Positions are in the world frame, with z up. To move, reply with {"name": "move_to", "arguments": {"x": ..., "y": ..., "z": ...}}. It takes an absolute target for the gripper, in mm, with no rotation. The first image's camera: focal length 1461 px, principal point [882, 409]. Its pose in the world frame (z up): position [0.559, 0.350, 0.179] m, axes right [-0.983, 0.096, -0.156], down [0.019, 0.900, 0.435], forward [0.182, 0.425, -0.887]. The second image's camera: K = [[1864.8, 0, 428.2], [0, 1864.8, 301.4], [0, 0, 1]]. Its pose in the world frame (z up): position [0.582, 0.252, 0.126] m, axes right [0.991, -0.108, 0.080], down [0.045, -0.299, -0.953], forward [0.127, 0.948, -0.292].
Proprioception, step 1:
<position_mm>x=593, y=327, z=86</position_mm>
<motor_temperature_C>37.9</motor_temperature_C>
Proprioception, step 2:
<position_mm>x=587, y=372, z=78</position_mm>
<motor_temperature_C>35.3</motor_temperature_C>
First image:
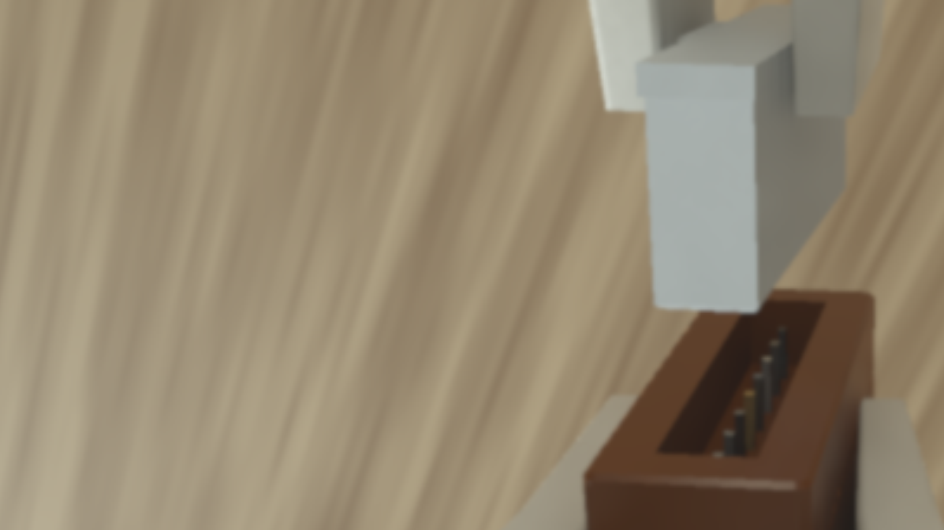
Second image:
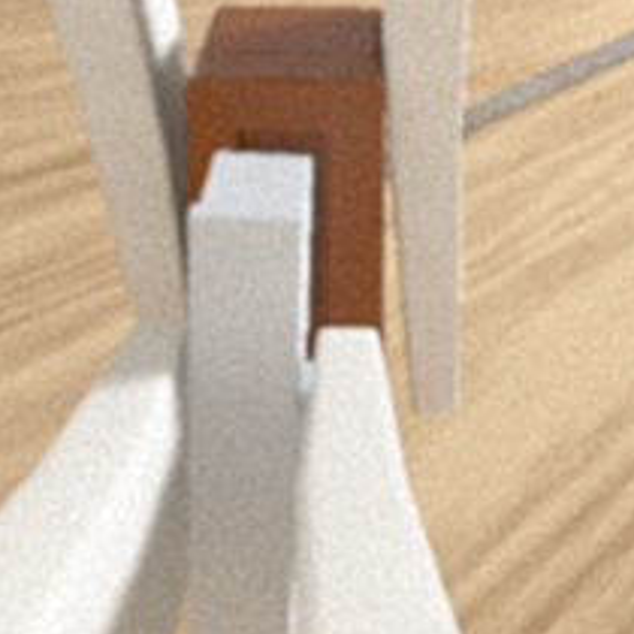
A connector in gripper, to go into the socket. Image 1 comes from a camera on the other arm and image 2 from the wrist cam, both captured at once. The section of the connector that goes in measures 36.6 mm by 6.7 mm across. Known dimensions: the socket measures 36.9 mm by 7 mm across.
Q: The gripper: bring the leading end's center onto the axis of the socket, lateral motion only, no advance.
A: {"name": "move_to", "arguments": {"x": 588, "y": 372, "z": 76}}

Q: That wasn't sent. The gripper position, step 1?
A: x=593, y=327, z=86

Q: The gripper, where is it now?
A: x=587, y=372, z=78
